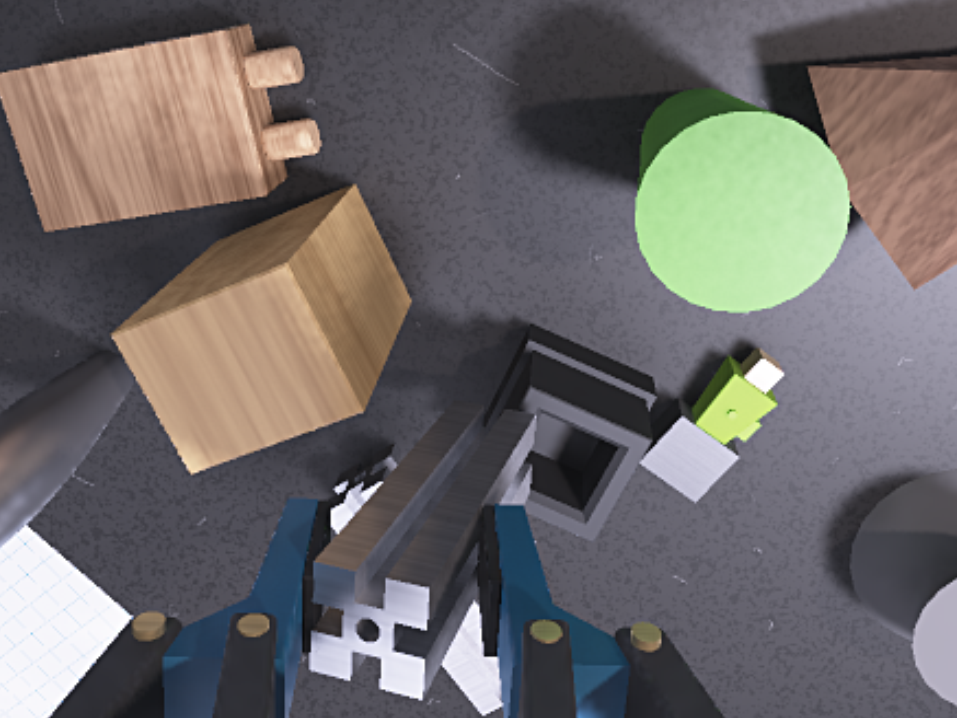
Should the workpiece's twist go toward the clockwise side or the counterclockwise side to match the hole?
clockwise
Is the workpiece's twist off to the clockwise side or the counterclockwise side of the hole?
counterclockwise
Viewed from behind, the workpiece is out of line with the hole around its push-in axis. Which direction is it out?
Counterclockwise
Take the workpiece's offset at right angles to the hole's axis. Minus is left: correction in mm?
17.2 mm
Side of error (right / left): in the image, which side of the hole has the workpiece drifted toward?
Left
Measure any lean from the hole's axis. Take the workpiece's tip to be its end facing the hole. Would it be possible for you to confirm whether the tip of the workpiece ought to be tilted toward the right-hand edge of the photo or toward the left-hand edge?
It ought to be tilted toward the left-hand edge.
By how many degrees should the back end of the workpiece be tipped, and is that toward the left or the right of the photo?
11.2°, toward the right.
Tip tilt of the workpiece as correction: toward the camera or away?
As correction, the tip should be tilted 6.2° toward the camera.
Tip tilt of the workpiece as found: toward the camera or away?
As found, the tip is tilted 6.2° away from the camera.
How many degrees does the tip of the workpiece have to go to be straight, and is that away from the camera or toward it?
6.2°, toward the camera
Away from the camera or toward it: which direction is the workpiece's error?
Toward the camera.
